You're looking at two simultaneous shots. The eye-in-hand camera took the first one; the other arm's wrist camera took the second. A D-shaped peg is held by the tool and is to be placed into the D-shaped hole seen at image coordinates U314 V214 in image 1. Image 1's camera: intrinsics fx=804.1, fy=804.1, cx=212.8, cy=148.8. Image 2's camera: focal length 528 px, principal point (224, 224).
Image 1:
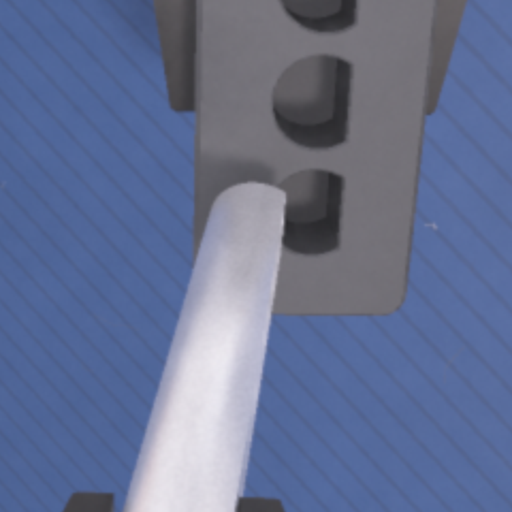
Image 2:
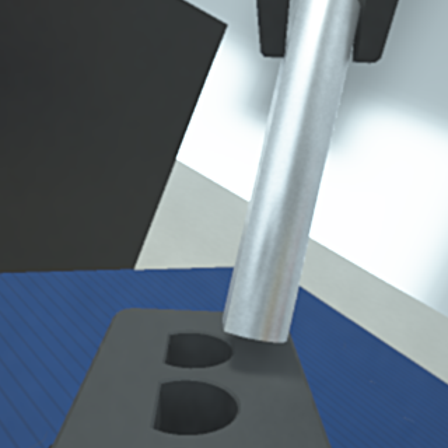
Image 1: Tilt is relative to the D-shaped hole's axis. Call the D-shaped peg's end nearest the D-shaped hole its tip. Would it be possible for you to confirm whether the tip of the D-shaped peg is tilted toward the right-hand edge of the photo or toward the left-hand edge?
It is tilted toward the right-hand edge.
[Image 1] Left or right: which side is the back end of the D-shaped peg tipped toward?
Left
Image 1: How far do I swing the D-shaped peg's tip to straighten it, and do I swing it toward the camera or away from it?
10°, away from the camera
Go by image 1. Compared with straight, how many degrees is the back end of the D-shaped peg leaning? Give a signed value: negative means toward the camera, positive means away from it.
+10°
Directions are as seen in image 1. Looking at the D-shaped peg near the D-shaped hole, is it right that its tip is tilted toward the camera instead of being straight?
Yes
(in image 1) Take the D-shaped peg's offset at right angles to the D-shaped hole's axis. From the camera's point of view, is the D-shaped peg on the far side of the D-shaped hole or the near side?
The near side
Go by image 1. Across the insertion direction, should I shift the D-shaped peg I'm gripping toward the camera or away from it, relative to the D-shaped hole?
I should shift it away from the camera.
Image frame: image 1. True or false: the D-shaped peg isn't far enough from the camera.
True
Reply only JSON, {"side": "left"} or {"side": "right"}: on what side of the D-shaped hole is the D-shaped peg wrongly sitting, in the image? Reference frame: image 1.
{"side": "left"}
